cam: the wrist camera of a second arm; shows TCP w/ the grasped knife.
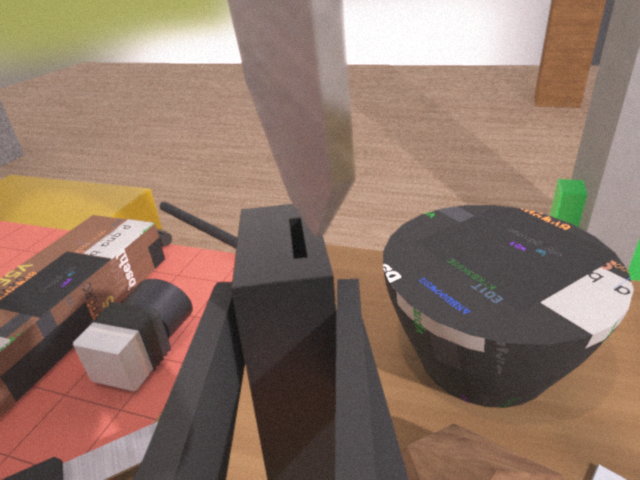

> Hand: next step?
Swing the grasped knife's rear end 3° right and 15° away from the camera, pivoting on its tip. Roll it 16° clockwise, as seen from its rear end. Move the grasped knife 1 mm left and 47 mm away from the camera. Then slide it straight in.
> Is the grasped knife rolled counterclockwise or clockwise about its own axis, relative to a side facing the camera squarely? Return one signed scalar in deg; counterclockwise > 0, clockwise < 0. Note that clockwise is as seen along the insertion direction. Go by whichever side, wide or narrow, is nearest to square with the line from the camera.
16
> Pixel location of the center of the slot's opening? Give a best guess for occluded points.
(297, 236)
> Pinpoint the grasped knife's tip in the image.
(305, 214)
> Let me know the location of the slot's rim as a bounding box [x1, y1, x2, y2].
[288, 217, 308, 259]
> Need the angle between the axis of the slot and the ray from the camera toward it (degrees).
64
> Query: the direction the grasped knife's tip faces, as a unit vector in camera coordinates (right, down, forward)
[0.10, 0.74, 0.66]
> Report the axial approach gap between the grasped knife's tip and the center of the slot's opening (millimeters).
24
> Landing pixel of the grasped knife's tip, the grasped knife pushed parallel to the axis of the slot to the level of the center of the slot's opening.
(327, 435)
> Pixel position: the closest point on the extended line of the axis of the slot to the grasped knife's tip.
(283, 107)
